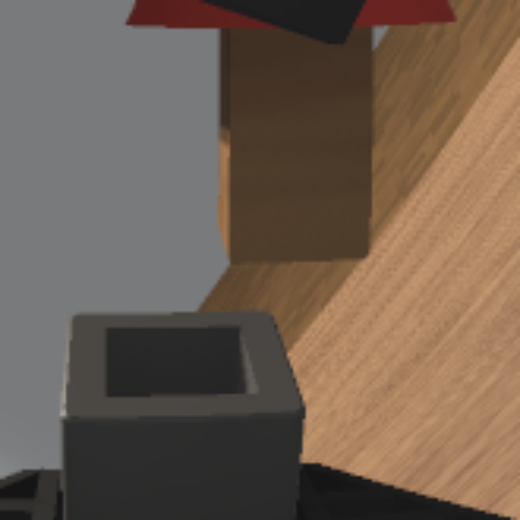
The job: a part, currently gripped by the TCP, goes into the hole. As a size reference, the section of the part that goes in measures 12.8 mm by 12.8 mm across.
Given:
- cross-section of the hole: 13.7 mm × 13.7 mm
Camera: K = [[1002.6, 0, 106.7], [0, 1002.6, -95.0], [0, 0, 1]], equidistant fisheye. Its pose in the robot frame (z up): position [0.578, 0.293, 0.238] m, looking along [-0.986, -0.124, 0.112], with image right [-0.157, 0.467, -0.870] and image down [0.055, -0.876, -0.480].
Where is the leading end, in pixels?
(289, 245)

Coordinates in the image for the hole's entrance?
(177, 359)

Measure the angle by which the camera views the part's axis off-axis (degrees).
76

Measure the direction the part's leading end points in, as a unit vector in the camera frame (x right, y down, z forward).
[0.00, 1.00, -0.09]

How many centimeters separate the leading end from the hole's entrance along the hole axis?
1.1 cm

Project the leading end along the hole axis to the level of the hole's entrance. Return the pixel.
(283, 344)

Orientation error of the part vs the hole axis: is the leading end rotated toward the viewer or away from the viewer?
Toward

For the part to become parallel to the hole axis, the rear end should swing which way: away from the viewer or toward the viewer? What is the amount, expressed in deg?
8° toward

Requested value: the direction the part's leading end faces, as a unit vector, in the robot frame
[0.15, -0.86, -0.49]

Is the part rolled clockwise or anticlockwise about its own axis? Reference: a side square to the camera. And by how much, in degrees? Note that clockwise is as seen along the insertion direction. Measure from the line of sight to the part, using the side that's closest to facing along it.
8° anticlockwise

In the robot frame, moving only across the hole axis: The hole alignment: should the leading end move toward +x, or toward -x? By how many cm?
0.4 cm +x

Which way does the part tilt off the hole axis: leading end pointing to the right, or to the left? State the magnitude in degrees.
1° right

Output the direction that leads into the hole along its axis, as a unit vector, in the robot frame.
[0.00, -0.88, -0.47]

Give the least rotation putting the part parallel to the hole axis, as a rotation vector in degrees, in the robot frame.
[-1, 4, -7]

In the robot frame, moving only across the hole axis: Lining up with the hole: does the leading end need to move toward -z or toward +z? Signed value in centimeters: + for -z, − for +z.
-0.9

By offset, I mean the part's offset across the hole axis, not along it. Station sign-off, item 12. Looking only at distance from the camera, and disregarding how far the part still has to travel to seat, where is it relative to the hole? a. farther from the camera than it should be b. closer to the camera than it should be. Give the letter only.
a

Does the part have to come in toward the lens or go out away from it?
in
